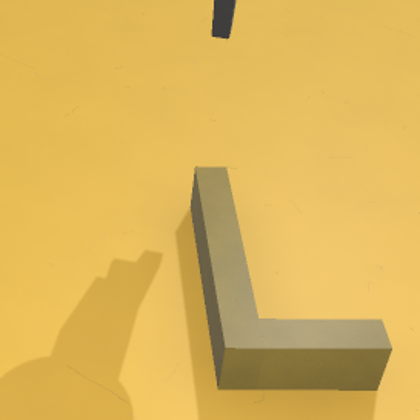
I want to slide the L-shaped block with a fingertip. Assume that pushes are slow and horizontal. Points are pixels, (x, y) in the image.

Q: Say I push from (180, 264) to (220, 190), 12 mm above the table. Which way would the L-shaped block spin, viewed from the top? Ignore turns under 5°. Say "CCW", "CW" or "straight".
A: CW
